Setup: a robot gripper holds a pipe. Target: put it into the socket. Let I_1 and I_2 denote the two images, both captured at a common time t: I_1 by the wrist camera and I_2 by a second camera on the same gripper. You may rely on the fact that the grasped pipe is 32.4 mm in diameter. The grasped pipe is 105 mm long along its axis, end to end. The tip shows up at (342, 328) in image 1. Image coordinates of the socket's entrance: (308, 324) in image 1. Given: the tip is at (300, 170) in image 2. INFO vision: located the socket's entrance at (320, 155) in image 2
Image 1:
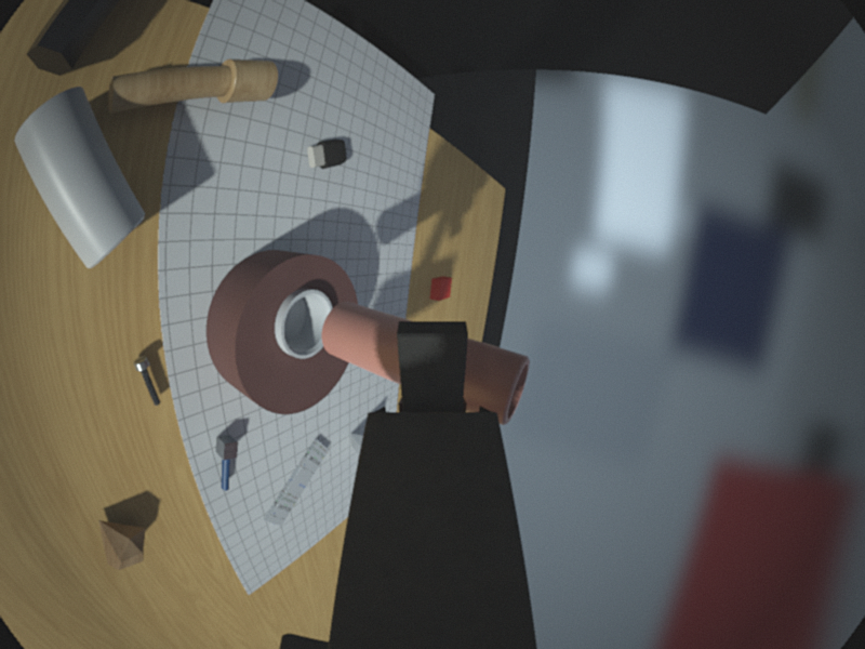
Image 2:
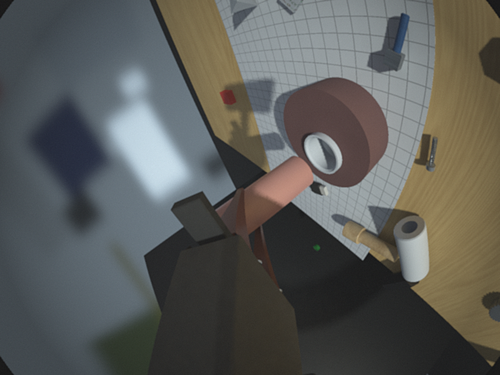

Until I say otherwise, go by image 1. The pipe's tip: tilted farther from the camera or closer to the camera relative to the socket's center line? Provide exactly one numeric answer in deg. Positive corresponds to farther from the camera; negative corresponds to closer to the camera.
+0.7
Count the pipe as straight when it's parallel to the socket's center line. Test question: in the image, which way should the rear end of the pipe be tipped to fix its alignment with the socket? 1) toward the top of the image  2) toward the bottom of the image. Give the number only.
1
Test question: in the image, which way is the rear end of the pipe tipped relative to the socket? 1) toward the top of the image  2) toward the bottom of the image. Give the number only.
2
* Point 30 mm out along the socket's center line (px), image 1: (342, 336)
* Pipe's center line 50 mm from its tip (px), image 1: (413, 355)
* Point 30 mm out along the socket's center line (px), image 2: (299, 171)
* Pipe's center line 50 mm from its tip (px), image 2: (259, 201)
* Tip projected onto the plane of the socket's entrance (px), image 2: (318, 156)
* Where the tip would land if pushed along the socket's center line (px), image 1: (312, 318)
